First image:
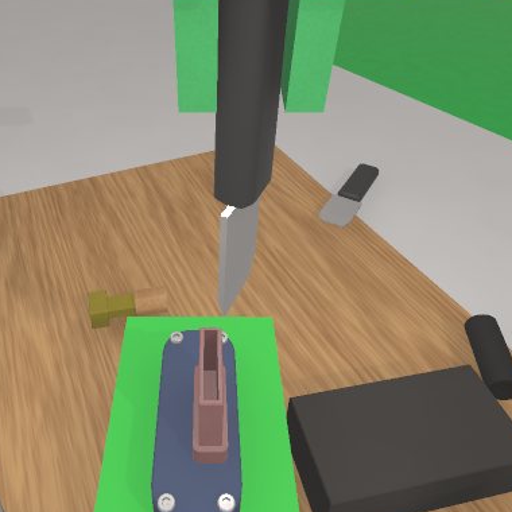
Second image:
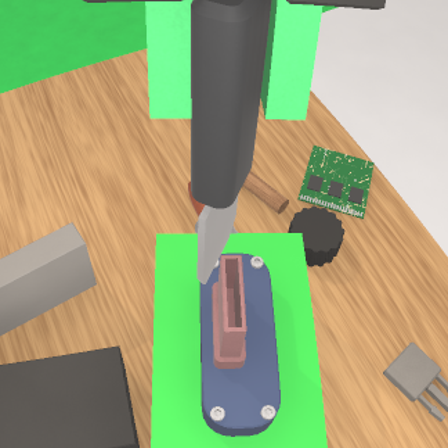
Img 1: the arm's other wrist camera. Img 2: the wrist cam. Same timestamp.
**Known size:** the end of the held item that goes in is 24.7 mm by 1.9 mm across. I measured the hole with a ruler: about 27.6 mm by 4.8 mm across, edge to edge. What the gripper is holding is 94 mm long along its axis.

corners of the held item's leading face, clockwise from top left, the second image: (226, 236), (229, 237), (205, 284), (202, 283)
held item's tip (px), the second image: (216, 260)

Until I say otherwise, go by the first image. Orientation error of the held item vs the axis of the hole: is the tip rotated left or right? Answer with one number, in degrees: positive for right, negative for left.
0

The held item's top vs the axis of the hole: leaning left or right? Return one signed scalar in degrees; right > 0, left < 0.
0
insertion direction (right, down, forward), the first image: [-0.01, 0.81, 0.58]

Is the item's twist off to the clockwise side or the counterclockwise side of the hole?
clockwise

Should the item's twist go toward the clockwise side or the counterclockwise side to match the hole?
counterclockwise

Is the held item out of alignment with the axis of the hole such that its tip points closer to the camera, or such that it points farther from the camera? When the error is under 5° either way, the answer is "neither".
neither
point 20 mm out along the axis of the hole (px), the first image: (211, 321)
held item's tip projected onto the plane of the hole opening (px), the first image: (232, 353)

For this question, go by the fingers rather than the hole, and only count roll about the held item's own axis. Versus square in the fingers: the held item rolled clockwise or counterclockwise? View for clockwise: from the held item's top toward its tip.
clockwise
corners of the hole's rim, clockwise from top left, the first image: (203, 330), (217, 330), (218, 400), (203, 399)
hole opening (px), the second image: (233, 291)
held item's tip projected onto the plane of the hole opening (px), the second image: (212, 301)

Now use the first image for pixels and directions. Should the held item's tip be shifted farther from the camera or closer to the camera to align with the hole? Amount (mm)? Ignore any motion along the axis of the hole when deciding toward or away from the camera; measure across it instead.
closer, 4.3 mm

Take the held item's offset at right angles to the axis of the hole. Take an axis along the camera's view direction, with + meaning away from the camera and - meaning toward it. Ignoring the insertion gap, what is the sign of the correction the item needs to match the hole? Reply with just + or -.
-
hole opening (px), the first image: (210, 362)
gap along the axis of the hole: 27.5 mm
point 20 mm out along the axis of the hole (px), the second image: (237, 261)
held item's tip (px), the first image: (236, 295)

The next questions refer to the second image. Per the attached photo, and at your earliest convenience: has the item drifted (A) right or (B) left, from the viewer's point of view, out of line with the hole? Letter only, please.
B
